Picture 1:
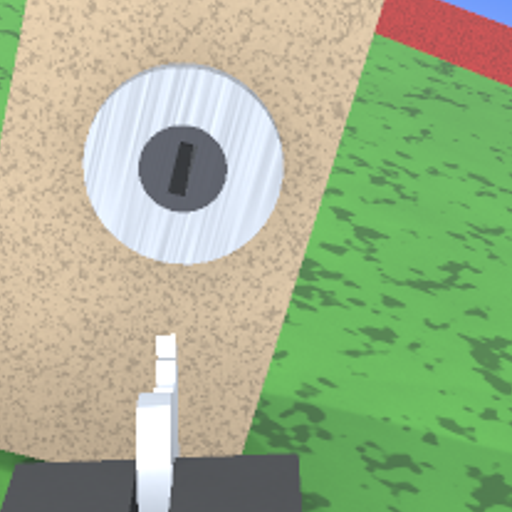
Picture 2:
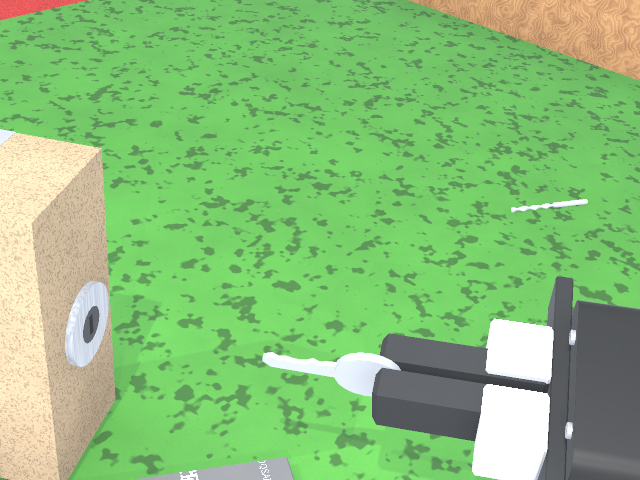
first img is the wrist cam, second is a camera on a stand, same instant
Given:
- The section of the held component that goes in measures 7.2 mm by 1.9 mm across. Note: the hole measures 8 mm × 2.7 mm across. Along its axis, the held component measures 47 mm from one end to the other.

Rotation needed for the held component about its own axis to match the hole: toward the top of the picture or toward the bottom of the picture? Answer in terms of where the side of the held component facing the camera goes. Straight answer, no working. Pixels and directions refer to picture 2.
up
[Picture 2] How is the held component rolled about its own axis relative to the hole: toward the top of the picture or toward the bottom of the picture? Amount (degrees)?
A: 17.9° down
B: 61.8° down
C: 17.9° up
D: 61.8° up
A
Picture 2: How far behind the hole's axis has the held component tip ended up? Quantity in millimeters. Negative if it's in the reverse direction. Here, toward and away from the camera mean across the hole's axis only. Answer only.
1.7
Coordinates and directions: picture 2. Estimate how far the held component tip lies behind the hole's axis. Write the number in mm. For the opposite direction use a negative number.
1.7
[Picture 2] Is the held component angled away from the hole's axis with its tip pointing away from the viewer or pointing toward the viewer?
toward
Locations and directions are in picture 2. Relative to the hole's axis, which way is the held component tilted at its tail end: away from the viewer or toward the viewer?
away
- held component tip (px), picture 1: (167, 347)
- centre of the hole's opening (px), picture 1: (182, 169)
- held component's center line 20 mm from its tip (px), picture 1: (165, 433)
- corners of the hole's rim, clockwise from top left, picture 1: (180, 141), (198, 145), (184, 196), (167, 192)
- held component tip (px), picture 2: (263, 357)
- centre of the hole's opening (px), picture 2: (91, 324)
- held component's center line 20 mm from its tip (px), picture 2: (321, 367)
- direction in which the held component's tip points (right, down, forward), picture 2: [-0.98, -0.16, 0.08]
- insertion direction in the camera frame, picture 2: [-0.97, -0.18, 0.13]
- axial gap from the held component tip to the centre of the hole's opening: 60.9 mm
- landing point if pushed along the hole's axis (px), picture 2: (93, 322)
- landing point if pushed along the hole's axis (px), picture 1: (194, 175)
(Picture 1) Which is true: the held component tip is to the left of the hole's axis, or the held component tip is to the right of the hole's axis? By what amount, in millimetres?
right, 1.8 mm
